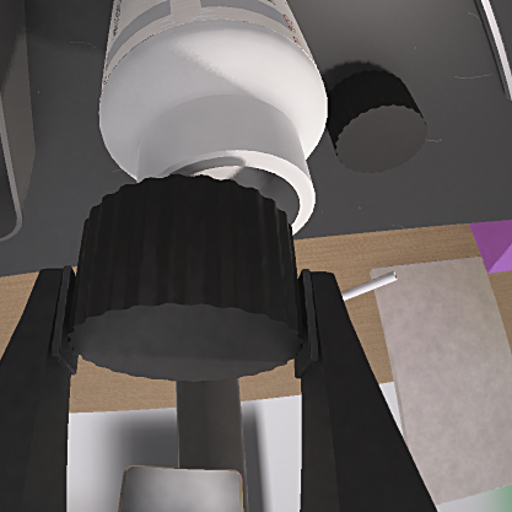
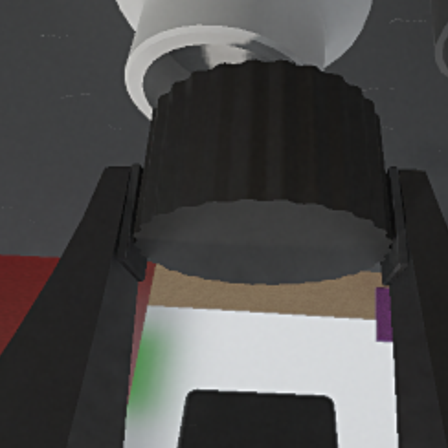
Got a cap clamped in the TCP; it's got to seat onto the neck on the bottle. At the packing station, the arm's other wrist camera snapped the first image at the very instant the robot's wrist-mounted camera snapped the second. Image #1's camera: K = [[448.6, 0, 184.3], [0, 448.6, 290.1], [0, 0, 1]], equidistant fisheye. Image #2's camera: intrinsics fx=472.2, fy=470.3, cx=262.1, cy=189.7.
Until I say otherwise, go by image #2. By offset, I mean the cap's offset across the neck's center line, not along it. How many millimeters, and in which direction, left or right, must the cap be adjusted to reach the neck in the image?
9.8 mm, left
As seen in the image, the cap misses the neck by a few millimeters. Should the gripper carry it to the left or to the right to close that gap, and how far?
To the left, 9.8 mm
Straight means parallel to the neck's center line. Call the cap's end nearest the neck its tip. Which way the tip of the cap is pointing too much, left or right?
It points too much to the left.
